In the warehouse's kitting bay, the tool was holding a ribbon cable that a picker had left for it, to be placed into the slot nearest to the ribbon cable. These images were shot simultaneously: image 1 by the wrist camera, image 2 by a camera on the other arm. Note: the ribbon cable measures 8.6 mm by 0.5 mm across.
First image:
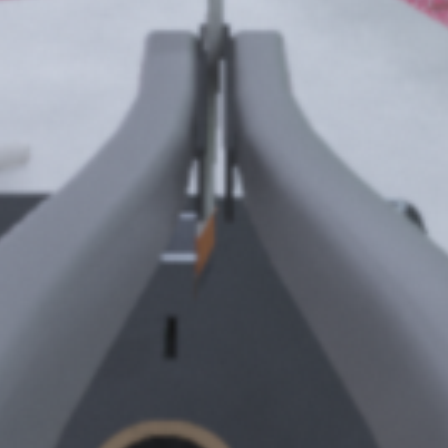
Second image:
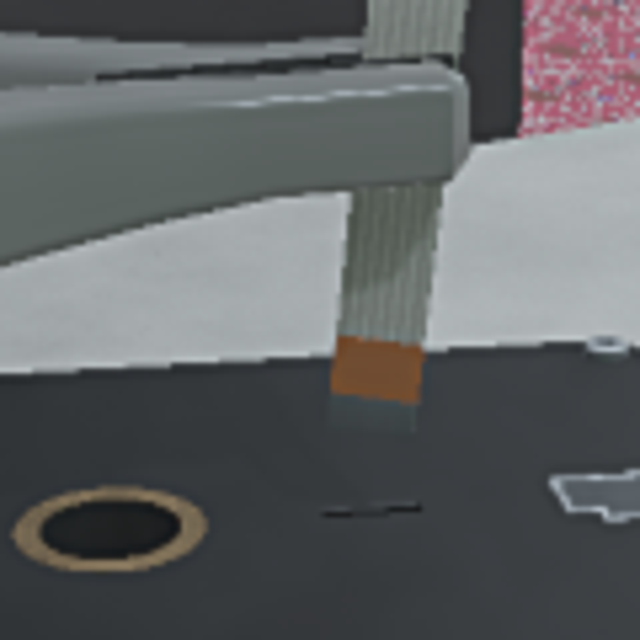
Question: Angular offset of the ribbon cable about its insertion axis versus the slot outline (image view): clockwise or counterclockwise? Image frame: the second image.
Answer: clockwise

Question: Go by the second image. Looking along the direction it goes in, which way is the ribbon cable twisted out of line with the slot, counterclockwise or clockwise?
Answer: It's twisted 14° clockwise out of line.

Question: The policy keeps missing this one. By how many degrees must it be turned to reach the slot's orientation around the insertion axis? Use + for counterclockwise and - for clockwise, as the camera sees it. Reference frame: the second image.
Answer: 14°

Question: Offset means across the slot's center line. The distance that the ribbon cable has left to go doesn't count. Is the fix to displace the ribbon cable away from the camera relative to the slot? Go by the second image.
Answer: Yes

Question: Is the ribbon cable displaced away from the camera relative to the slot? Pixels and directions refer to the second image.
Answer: No

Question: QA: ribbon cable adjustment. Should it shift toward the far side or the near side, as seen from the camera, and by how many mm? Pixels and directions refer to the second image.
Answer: Far side, 4.8 mm

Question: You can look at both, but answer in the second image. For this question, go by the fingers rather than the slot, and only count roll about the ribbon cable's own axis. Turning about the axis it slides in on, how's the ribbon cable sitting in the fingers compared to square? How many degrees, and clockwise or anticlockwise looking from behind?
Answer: 14 degrees clockwise

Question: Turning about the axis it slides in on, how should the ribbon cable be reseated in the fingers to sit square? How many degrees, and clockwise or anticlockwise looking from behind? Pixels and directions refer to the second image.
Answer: 14 degrees anticlockwise

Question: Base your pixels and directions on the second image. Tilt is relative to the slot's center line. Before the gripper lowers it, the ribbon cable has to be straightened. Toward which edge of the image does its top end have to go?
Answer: Left
